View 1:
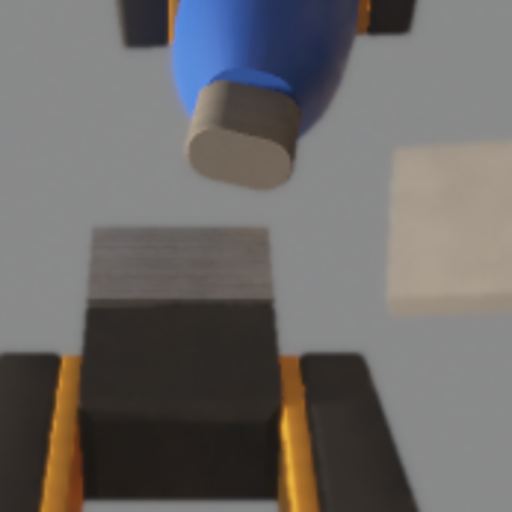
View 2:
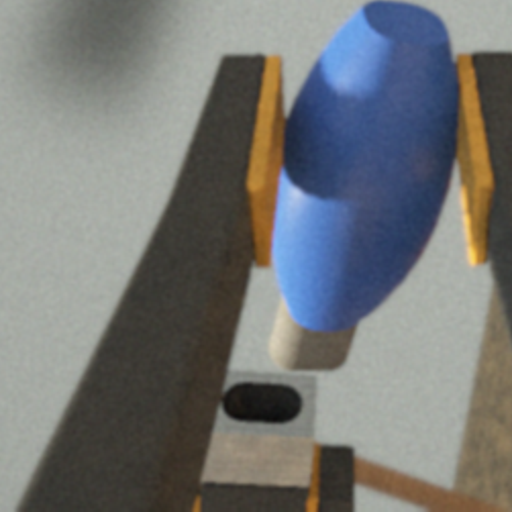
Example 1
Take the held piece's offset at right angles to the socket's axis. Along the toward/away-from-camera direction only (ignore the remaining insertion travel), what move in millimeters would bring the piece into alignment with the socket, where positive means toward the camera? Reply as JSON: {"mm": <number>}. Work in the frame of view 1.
{"mm": -3}
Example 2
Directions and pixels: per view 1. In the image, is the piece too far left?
No
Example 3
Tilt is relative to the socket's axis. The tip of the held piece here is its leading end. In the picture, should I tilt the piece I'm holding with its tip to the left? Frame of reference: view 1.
No
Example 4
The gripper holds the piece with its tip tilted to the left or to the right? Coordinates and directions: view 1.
The tip is tilted to the left.
